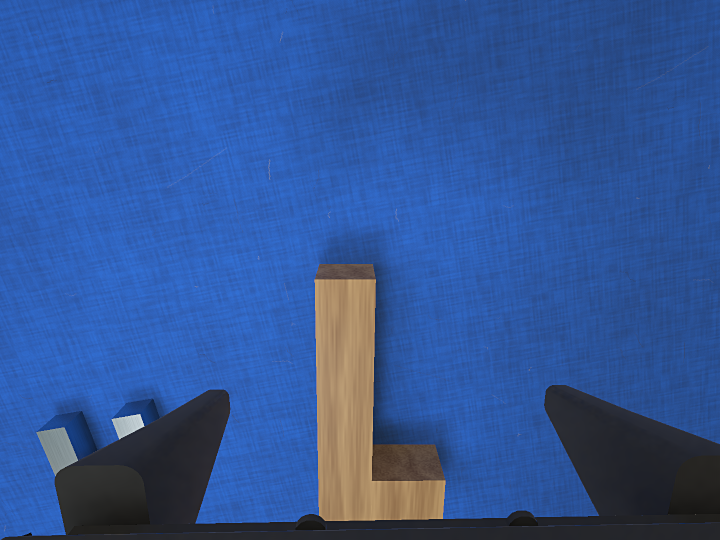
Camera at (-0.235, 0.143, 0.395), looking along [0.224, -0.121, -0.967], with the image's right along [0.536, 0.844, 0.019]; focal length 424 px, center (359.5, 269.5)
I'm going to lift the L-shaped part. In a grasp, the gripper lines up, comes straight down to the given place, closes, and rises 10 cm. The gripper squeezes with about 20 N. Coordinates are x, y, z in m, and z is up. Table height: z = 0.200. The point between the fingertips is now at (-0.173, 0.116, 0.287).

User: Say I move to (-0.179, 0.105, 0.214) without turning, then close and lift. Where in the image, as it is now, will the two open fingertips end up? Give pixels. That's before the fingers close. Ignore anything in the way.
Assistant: (246, 314) and (446, 312)

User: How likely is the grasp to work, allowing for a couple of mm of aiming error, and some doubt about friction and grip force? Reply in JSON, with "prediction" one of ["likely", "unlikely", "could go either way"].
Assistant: {"prediction": "likely"}

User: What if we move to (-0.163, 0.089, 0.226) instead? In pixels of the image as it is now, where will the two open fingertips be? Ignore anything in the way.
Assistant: (231, 371) and (438, 368)

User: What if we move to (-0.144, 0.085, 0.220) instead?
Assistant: (254, 401) and (450, 399)

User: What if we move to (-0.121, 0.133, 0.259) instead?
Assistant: (371, 442) and (612, 438)

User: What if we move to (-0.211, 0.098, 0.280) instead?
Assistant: (107, 322) and (422, 318)
